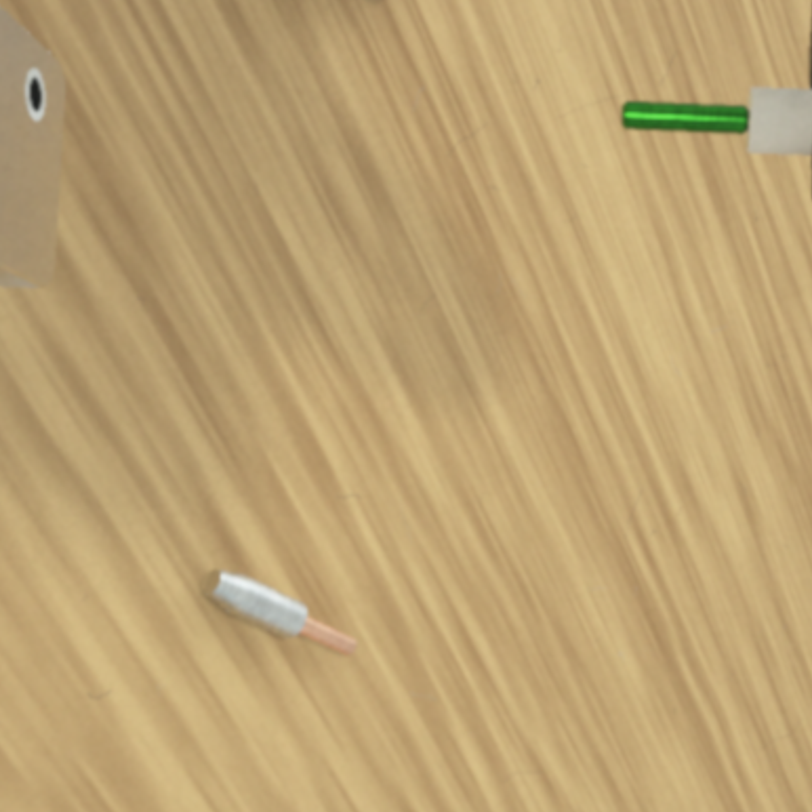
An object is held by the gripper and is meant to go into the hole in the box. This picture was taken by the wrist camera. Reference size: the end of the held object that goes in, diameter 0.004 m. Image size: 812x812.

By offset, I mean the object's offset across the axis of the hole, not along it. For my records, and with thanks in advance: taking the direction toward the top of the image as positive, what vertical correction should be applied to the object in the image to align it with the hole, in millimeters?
-0.9 mm
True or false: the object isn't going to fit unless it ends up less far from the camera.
True
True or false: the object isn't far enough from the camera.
False
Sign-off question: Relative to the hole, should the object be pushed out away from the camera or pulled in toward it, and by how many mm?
In toward the camera, 4.7 mm
